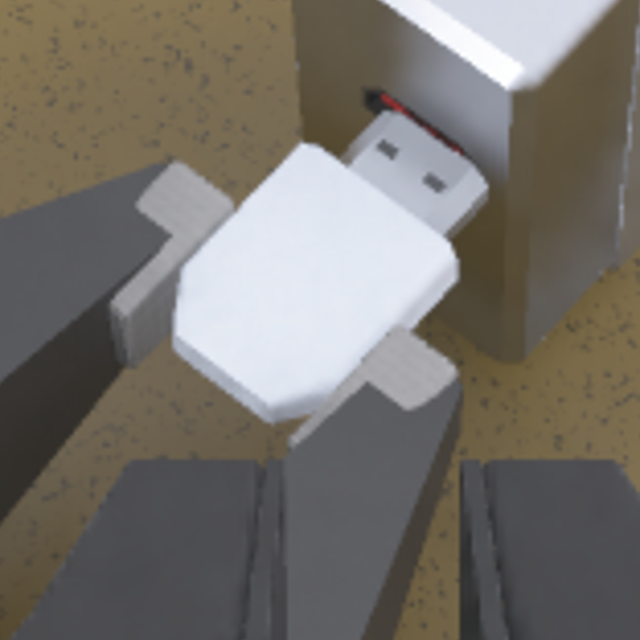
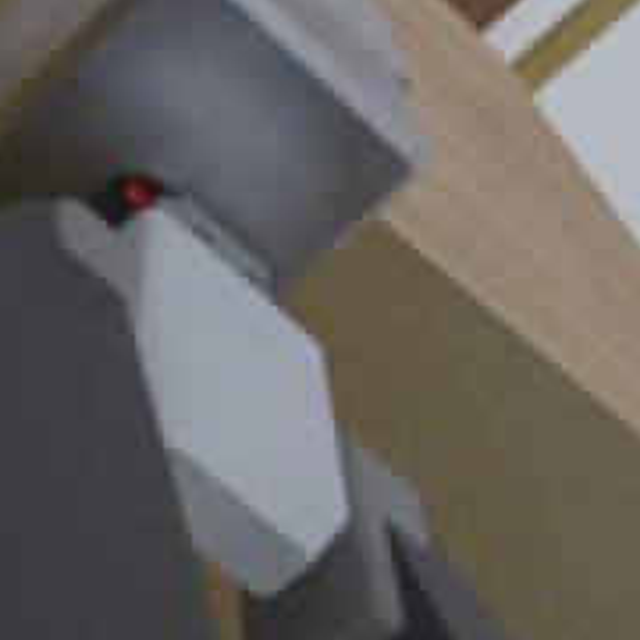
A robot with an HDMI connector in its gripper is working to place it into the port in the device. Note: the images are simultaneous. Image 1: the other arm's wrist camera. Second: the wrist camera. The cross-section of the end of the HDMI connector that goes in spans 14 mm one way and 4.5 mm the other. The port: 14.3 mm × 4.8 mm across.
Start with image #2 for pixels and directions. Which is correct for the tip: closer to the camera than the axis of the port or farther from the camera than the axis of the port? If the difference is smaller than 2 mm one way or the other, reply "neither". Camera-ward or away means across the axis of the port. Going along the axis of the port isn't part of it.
neither
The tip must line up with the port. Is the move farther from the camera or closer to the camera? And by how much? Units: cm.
closer, 0.10 cm
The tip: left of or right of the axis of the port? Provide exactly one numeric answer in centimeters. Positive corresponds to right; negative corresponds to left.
0.35
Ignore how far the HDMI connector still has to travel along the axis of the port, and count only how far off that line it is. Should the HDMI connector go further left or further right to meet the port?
left
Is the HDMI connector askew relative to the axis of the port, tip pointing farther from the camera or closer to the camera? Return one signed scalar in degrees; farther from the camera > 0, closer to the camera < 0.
0
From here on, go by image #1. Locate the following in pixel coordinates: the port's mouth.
[421, 132]
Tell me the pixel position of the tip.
[437, 149]
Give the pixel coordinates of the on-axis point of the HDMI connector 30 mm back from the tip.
[247, 351]
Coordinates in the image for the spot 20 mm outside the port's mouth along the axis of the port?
[296, 265]
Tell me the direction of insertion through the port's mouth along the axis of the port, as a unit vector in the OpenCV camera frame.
[0.64, -0.72, 0.25]
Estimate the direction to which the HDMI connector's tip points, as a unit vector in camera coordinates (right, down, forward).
[0.64, -0.72, 0.25]
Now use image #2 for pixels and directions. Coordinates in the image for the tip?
[209, 247]
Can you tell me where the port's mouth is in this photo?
[171, 231]
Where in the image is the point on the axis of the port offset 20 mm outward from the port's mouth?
[167, 364]
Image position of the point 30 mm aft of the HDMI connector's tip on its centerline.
[216, 479]
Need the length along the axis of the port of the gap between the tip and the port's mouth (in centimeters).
0.12 cm
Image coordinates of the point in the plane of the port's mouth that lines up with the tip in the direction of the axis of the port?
[209, 240]
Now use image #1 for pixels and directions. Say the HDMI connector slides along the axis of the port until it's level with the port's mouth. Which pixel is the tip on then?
[445, 141]
